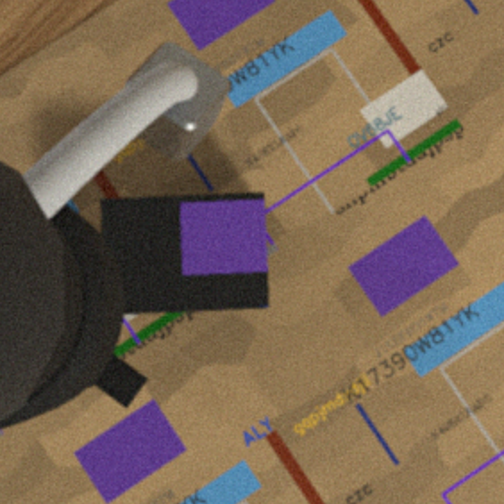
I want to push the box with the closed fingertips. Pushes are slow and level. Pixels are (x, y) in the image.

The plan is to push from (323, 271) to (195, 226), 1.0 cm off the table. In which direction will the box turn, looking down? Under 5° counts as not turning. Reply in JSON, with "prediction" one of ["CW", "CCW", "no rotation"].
{"prediction": "CCW"}

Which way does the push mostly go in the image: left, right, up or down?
left
